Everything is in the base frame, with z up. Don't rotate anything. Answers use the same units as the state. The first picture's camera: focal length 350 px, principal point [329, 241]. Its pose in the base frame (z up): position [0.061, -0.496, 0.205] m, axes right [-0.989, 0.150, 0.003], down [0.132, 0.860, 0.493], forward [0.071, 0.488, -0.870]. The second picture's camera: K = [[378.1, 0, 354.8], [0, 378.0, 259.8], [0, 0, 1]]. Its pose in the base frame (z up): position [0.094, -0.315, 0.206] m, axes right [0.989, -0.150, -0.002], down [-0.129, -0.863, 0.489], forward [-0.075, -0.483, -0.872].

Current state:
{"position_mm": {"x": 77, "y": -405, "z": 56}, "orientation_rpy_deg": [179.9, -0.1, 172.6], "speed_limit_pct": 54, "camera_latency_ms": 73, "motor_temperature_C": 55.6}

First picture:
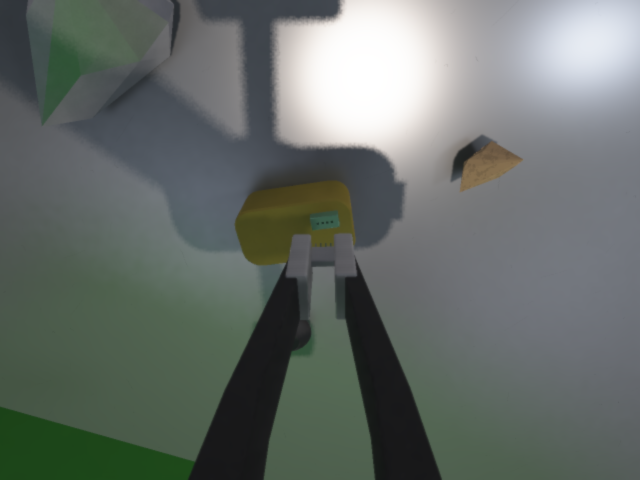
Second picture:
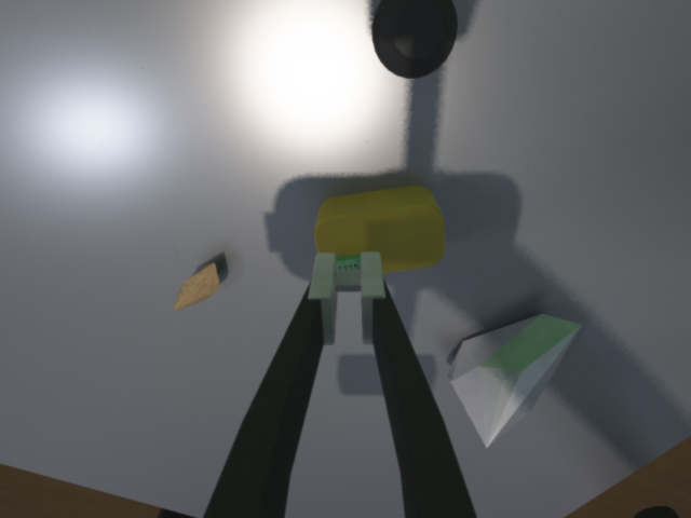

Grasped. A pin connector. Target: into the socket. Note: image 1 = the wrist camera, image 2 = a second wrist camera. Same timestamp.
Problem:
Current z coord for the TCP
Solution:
56 mm
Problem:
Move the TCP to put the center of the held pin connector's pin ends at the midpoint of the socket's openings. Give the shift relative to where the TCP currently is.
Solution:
{"x": -2, "y": -6, "z": -11}
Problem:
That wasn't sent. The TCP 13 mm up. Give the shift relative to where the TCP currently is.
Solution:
{"x": 0, "y": 0, "z": 13}
